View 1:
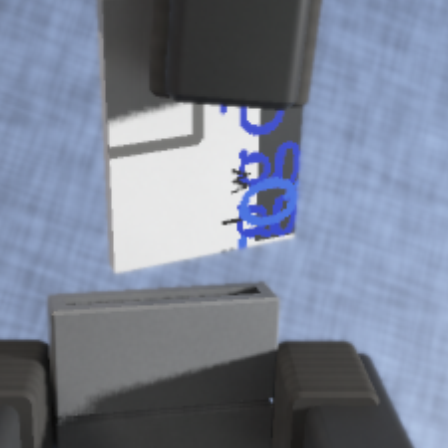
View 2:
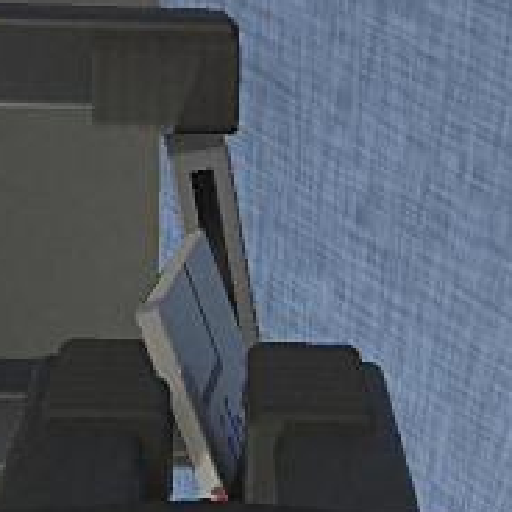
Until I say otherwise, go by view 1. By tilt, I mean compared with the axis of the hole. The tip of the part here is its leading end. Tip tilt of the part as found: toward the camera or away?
As found, the tip is tilted 11° away from the camera.
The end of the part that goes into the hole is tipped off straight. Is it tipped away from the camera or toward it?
away
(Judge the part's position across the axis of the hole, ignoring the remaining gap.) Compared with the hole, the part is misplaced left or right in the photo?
Right
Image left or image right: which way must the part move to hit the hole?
Image left
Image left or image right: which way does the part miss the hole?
Image right
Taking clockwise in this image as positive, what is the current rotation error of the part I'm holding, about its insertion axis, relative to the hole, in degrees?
-10°
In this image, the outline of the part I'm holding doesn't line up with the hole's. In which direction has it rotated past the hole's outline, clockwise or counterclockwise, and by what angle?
Counterclockwise, 10°.
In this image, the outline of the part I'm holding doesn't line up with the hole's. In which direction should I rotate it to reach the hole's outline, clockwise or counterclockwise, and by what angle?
Clockwise, 10°.
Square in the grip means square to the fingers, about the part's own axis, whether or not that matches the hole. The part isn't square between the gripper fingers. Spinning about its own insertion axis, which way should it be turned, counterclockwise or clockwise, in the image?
clockwise
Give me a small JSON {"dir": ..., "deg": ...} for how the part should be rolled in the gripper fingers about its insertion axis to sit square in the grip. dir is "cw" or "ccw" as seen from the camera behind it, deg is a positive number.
{"dir": "cw", "deg": 21}
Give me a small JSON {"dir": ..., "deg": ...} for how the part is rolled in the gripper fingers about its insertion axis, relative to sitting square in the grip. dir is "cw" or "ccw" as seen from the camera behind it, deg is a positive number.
{"dir": "ccw", "deg": 21}
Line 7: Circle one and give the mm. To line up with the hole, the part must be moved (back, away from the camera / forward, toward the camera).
Forward, toward the camera, 1 mm
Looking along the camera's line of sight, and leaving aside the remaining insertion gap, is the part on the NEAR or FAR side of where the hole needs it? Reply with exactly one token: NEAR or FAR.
FAR
